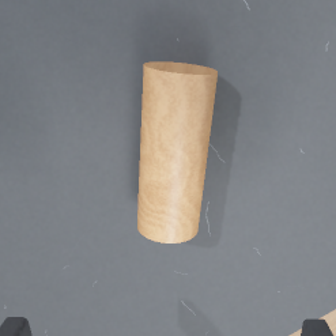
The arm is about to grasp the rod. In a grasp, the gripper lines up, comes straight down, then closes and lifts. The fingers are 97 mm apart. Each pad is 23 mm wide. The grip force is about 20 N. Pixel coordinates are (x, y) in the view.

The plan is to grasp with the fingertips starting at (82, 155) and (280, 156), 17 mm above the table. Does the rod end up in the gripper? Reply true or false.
true
